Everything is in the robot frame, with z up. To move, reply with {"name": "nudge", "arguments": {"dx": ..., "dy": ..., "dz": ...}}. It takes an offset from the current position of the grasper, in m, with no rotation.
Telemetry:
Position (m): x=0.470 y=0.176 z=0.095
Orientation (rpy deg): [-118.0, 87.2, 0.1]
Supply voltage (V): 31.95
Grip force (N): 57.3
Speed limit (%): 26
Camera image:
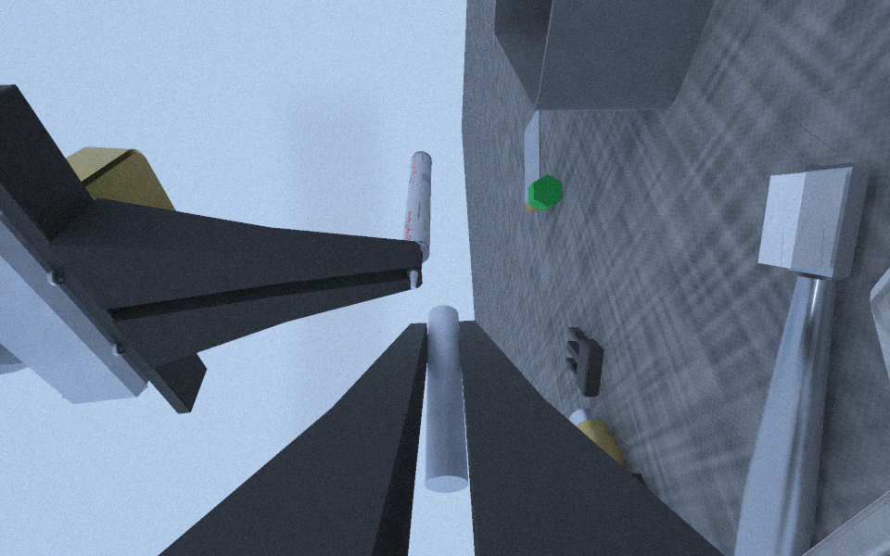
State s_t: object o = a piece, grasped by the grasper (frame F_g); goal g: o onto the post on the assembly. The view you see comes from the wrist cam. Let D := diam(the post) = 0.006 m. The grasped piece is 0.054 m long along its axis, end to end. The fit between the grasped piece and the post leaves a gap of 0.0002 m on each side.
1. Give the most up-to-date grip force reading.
57.3 N
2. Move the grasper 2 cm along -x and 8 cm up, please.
{"name": "nudge", "arguments": {"dx": -0.020, "dy": 0.000, "dz": 0.080}}
